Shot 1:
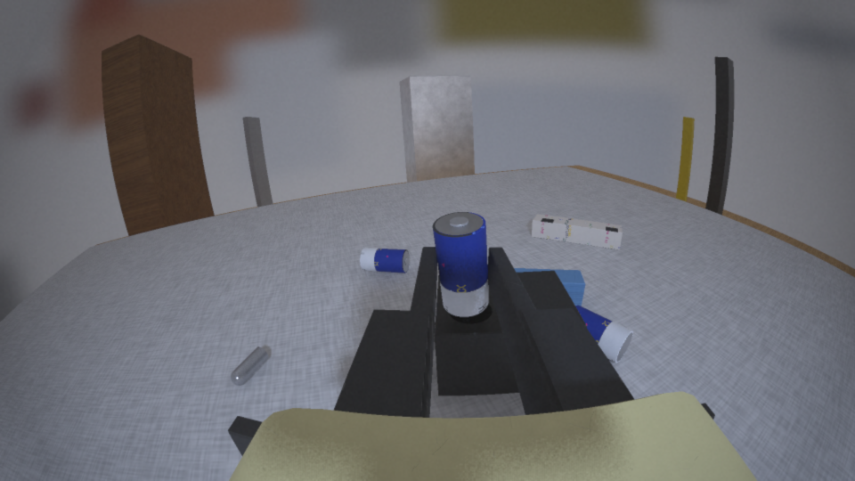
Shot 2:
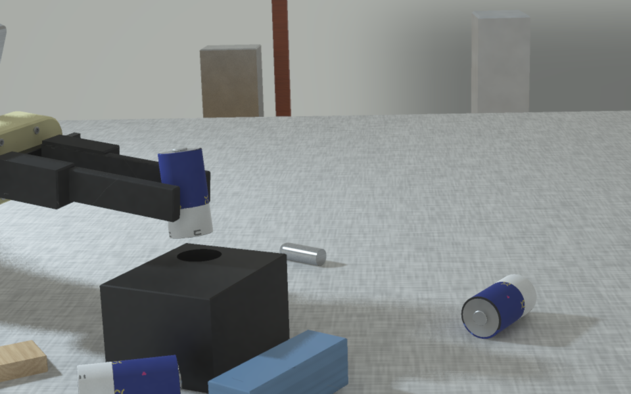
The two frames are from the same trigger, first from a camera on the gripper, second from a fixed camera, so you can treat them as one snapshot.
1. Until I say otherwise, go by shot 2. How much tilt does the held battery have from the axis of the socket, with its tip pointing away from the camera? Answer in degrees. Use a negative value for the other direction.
-7.2
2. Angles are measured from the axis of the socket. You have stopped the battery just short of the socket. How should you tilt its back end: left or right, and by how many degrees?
Right, 4.7°
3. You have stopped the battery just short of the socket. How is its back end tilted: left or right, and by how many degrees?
Left, 4.7°
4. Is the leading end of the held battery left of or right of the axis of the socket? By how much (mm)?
Left, 3.9 mm
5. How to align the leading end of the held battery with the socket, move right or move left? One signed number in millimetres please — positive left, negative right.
-3.9
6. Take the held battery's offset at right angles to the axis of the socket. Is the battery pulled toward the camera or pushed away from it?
pushed
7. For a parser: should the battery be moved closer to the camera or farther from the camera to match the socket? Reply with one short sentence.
It should be moved closer to the camera.
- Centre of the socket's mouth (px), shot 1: (470, 310)
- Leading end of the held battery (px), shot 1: (465, 301)
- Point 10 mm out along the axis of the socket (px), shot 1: (470, 296)
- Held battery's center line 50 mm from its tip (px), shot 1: (459, 223)
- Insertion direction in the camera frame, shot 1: [0.06, 0.92, 0.38]
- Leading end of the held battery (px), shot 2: (191, 234)
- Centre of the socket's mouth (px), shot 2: (199, 255)
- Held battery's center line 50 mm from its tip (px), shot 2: (179, 150)
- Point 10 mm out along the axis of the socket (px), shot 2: (198, 238)
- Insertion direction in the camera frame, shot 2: [0.03, 0.97, 0.23]
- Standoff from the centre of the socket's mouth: 11.1 mm
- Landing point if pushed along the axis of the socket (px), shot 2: (192, 252)
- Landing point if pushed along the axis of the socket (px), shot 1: (465, 317)
